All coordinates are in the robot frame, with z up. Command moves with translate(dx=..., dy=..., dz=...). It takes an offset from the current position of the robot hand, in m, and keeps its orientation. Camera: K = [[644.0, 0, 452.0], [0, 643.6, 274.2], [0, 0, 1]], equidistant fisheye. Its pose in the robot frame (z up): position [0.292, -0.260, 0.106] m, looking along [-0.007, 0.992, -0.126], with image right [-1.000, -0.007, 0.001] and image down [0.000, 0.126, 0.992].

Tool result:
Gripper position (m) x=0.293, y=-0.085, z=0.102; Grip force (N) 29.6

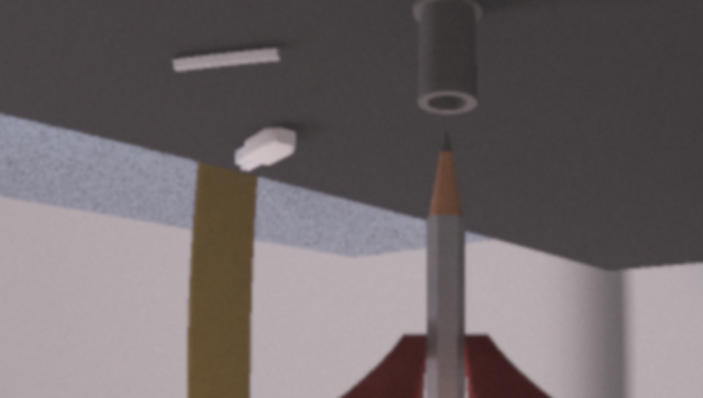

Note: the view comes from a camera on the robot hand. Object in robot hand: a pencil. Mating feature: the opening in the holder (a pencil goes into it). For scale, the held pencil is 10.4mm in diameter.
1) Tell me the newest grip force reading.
29.6 N
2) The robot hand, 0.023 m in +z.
translate(dx=0.000, dy=0.000, dz=0.023)
